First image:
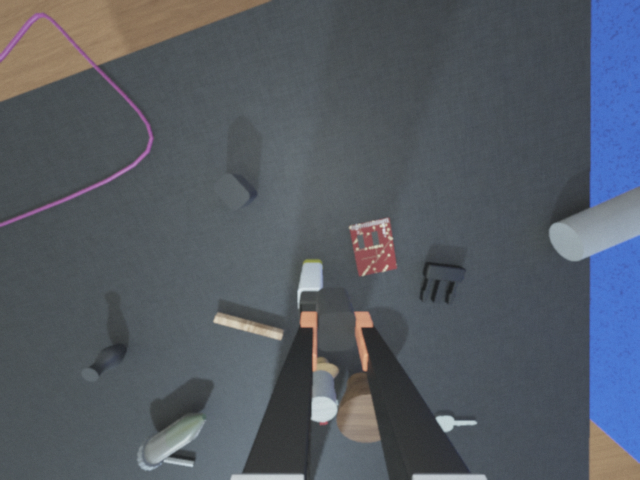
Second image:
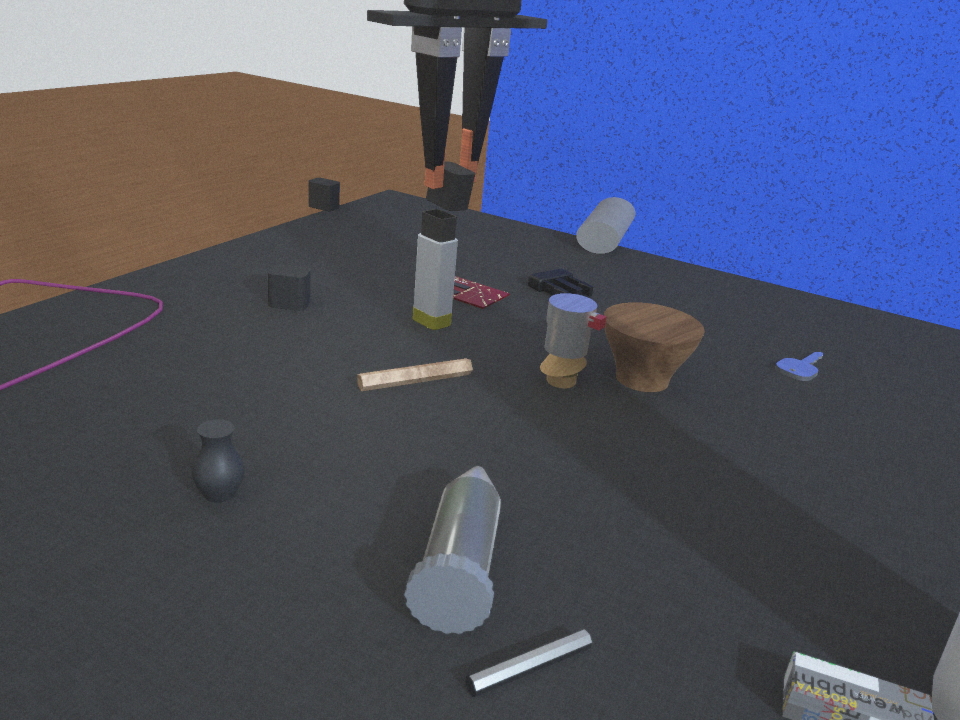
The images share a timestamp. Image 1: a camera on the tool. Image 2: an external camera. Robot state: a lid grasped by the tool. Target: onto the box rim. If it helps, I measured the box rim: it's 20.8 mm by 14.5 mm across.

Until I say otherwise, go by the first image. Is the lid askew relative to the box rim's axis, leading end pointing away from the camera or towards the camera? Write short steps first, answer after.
Leading end at (331, 304)
20 mm back along its center line: (335, 326)
If it were straight, that would be at (333, 323)
The difference has a component of 2.9 px away from the camera
At about 1.52 px/mm, that's 2.9 / 1.52 = 1.9 mm
Its back end leans asin(1.9 / 20) = 5° that way, so its leading end points towards the camera
=> towards
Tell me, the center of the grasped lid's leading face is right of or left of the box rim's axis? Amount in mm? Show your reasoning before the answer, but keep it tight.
Leading end at (331, 304), box rim at (309, 315)
Gap along the axis ≈ 2.5 mm
Pushed straight on, it lands at (331, 303)
Its miss has a component of 22.1 px right
Scale that way ≈ 1.49 px/mm
Offset = 22.1 / 1.49 = 14.8 mm
=> right, 14.8 mm
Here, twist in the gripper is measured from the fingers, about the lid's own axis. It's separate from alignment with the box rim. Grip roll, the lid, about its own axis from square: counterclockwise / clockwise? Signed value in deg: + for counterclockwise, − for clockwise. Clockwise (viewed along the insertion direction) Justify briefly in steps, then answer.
Across its leading end, its midline runs from (315, 305) to (347, 304)
Square in the fingers, that would run from (315, 305) to (347, 304)
So it's rolled about 0°
=> 0
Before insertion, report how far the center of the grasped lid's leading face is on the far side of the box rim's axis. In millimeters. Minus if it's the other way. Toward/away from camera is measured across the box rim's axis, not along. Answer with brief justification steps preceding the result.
The first image: leading end at (331, 304), box rim at (309, 315)
The second image: leading end at (446, 203), box rim at (439, 214)
Let g be the gap along the axis, d the offset away from the first image's camera, and s the offset to the right in the first image
s ≈ 14.9 mm
In the first image it looks -7.5 mm out along the axis: 0.55 g + 0.83 d - 0.07 s = -7.5
In the second image it looks 7.2 mm out along the axis: 0.96 g - 0.21 d + 0.19 s = 7.2
Solving: g = 2.5 mm, d = -9.4 mm
=> -9.4
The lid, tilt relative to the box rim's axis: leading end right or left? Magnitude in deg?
left, 4°
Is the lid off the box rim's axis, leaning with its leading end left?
yes
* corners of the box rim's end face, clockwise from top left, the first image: (298, 301), (320, 301), (320, 328), (299, 328)
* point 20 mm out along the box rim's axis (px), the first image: (307, 334)
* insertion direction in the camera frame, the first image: [0.00, -0.26, 0.97]
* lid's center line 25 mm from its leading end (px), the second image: (454, 168)
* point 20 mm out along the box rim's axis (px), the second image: (441, 184)
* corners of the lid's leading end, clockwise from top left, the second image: (422, 197), (444, 196), (470, 210), (448, 211)
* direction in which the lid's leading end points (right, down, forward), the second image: [-0.21, 0.87, 0.45]
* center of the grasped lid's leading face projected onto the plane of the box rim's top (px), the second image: (446, 207)
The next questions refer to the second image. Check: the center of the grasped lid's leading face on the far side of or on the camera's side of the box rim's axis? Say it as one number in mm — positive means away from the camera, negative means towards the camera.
17.1
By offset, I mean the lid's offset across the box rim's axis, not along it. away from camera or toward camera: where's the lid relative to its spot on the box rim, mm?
away from camera, 17.1 mm
